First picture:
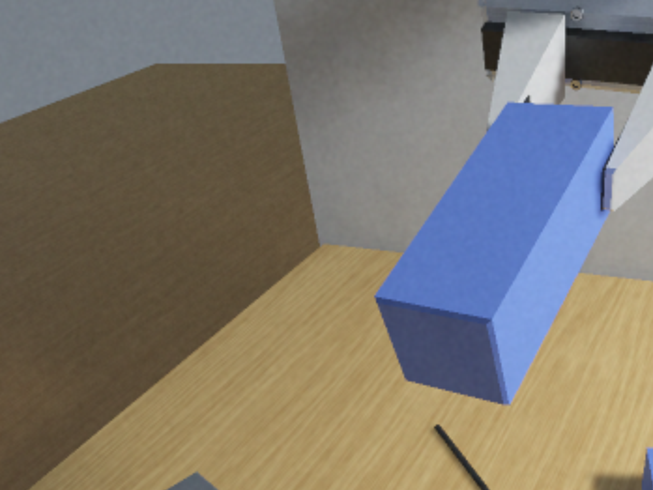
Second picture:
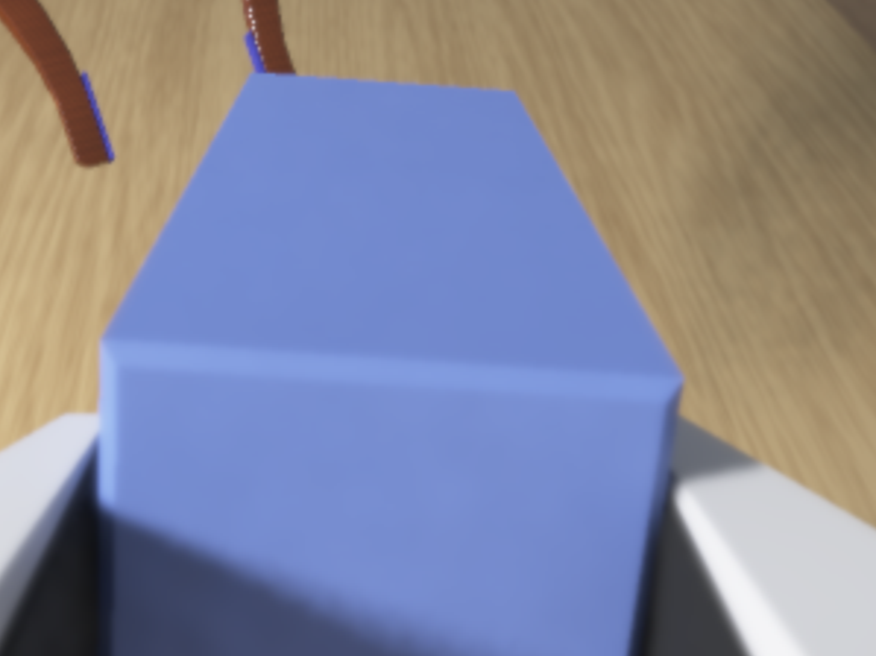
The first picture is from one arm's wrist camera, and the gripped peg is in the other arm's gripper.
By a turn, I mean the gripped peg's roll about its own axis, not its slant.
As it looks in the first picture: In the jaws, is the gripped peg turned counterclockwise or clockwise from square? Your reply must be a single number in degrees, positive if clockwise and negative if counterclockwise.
-4
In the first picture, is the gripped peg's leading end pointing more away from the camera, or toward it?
toward
